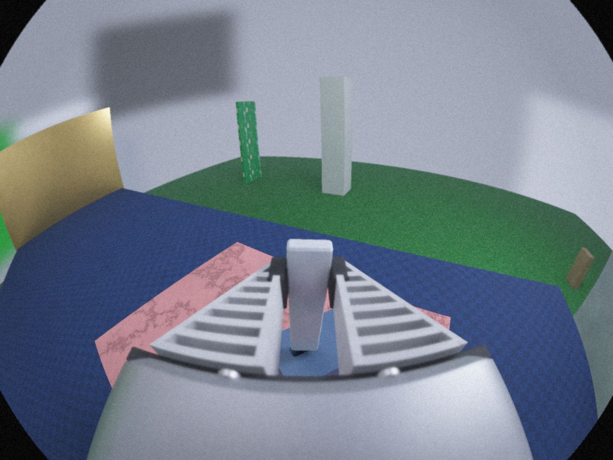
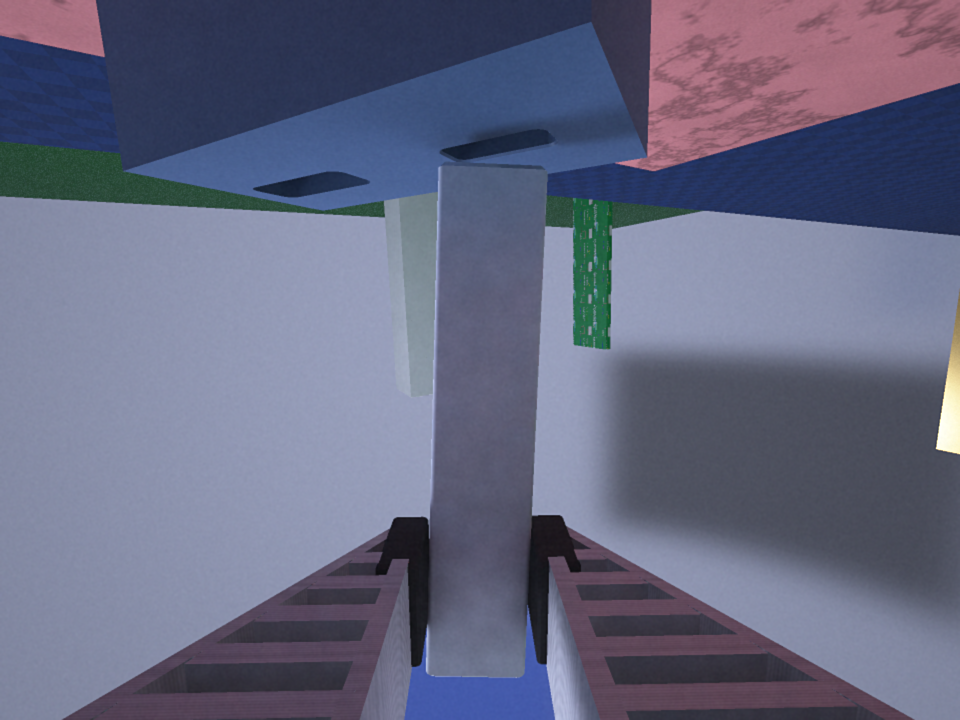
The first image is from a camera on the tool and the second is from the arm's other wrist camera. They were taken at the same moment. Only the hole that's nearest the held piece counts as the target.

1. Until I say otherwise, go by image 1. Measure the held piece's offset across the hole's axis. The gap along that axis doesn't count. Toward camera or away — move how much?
2 mm away from the camera.
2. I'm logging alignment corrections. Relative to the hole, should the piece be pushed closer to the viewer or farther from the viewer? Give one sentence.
It should be pushed farther from the viewer.
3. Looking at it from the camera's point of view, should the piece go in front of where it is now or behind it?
behind
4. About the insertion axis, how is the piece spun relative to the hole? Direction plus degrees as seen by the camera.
CW 28°
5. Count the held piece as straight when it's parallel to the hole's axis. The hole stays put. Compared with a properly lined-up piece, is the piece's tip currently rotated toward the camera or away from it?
The tip is rotated 5° away from the camera.
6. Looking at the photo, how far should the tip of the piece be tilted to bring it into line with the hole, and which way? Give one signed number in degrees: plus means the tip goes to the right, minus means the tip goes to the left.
4°
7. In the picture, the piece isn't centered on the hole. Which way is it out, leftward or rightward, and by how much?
Rightward, 1 mm
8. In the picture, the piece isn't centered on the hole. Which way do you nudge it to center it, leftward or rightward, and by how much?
Leftward, 1 mm
